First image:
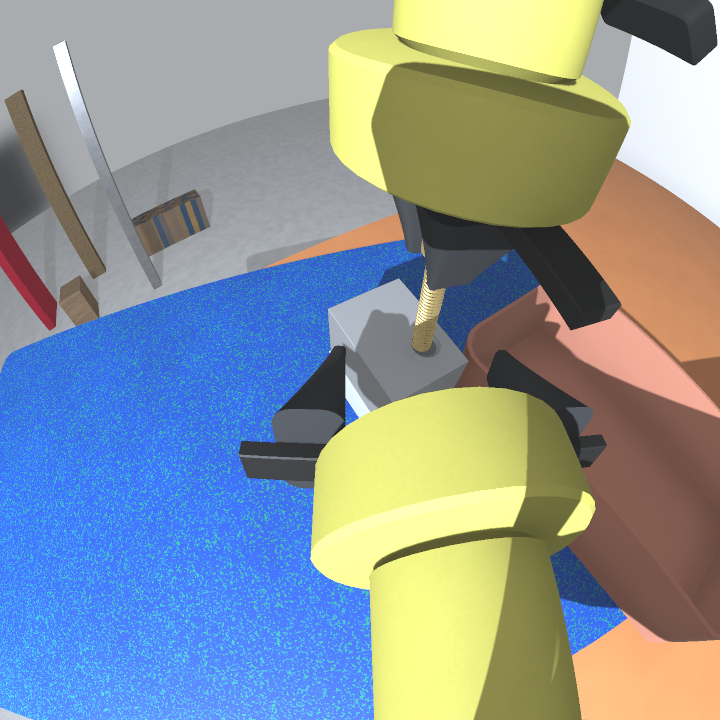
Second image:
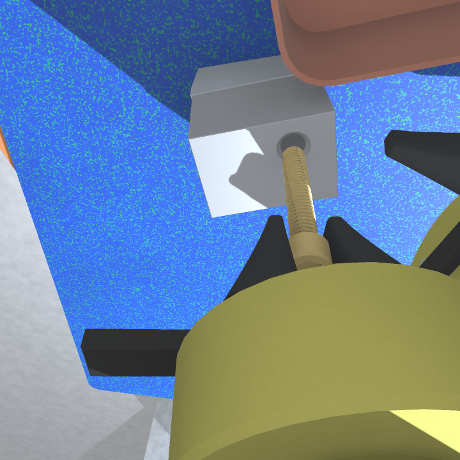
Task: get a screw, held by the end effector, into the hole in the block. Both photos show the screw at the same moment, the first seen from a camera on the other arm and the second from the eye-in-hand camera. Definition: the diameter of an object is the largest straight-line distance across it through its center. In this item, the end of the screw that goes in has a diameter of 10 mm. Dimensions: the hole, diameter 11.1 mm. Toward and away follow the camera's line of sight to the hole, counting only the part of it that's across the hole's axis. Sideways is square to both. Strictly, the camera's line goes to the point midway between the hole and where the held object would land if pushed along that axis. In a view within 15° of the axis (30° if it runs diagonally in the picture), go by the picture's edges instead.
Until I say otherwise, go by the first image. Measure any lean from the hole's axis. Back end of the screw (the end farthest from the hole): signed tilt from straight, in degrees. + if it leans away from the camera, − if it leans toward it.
3°
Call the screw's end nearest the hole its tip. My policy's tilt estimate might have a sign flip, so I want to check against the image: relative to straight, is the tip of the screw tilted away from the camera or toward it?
The tip is tilted toward the camera.
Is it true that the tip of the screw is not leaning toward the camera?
No
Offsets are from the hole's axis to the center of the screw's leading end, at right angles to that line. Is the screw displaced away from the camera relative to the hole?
No
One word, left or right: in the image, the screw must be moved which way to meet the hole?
right
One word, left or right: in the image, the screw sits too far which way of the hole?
left
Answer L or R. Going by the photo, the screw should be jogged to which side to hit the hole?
R
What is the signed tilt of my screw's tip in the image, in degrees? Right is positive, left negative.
2°
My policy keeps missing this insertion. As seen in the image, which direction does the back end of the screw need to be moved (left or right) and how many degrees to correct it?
Right, 2 degrees
